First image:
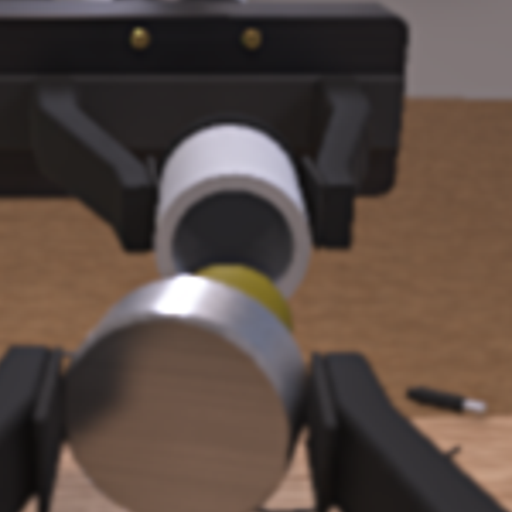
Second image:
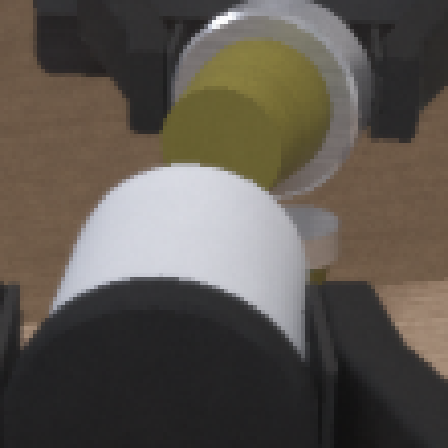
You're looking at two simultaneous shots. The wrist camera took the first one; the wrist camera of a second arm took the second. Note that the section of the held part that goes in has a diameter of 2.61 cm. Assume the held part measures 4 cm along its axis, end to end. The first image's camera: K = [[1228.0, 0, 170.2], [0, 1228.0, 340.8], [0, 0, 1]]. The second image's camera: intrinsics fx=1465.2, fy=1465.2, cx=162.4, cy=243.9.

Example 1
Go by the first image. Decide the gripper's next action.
Tilt the held part's rear end 14.0° right, pivoting on its tip. Shift the held part 1.0 mm right and 2.9 mm away from the camera. Then guide it straight in.
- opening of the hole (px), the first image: (232, 248)
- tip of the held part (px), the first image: (232, 322)
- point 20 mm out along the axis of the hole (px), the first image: (235, 282)
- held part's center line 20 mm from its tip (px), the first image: (205, 369)
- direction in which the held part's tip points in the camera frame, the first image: [0.26, -0.39, 0.88]
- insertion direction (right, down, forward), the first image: [0.02, -0.40, 0.92]
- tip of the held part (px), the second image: (220, 148)
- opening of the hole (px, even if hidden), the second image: (190, 275)
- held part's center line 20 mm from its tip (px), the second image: (253, 116)
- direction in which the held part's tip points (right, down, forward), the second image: [-0.33, 0.35, -0.87]
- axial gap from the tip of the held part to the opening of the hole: 47.6 mm
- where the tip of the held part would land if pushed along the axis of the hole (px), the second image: (200, 257)
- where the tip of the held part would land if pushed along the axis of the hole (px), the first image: (226, 236)
